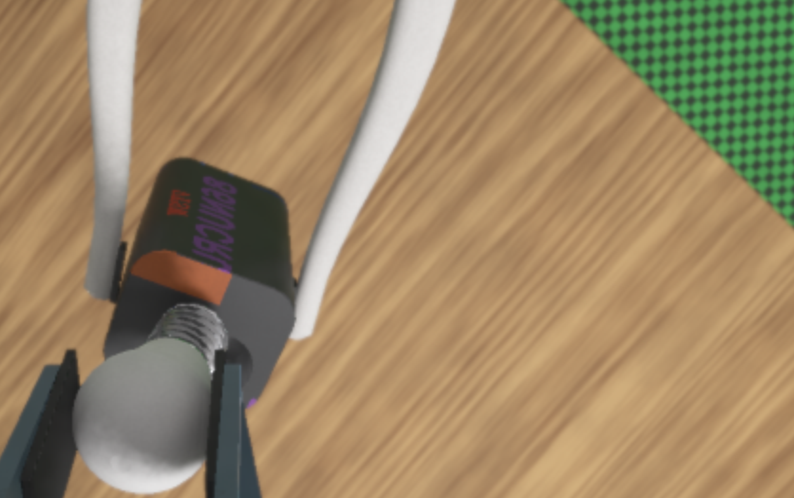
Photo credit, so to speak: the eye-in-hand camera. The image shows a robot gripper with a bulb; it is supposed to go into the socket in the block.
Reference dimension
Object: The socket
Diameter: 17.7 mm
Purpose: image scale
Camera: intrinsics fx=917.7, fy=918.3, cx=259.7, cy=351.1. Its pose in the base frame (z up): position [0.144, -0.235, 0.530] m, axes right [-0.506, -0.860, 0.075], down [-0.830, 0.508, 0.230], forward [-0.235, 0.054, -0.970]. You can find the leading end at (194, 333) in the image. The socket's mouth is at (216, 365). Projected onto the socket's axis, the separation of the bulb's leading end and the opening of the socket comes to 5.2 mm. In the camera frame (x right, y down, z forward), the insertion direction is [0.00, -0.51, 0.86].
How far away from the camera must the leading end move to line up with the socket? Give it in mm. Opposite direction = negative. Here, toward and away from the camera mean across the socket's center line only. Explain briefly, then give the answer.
Leading end at (194, 333), socket at (216, 365)
Gap along the axis ≈ 5.2 mm
Pushed straight in, it lands at (195, 322)
Its miss has a component of 40.8 px closer to the camera
Scale that way ≈ 3.61 px/mm
Offset = 40.8 / 3.61 = 11.3 mm
=> +11.3
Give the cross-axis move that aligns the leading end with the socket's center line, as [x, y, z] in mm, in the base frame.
[-12.3, 1.6, -3.2]
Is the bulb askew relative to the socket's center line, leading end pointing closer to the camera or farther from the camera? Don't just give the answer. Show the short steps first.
Leading end at (194, 333)
30 mm back along its center line: (153, 405)
If it were straight, that would be at (185, 406)
The difference has a component of 4.6 px farther from the camera
At about 4.07 px/mm, that's 4.6 / 4.07 = 1.1 mm
Its rear end leans asin(1.1 / 30) = 2° that way, so its leading end points closer to the camera
=> Closer
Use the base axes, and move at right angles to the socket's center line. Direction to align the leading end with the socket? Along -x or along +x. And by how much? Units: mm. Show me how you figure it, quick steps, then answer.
Move right ≈ 6.0 mm, along [-0.60, -0.80, 0.04]
Move farther from the camera ≈ 11.3 mm, along [-0.77, 0.56, -0.30]
x: 6.0 × -0.6 + 11.3 × -0.77 = -12.3 mm
=> 12.3 mm -x
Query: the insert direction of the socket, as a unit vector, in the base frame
[0.22, -0.21, -0.95]
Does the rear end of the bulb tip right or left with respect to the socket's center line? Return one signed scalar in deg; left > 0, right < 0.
+12
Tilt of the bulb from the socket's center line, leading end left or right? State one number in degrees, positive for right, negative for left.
+12
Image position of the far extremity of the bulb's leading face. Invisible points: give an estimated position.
(192, 360)
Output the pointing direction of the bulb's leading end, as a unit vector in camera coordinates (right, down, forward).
[0.22, -0.51, 0.83]
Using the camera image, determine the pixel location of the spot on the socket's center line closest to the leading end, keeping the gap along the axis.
(215, 376)
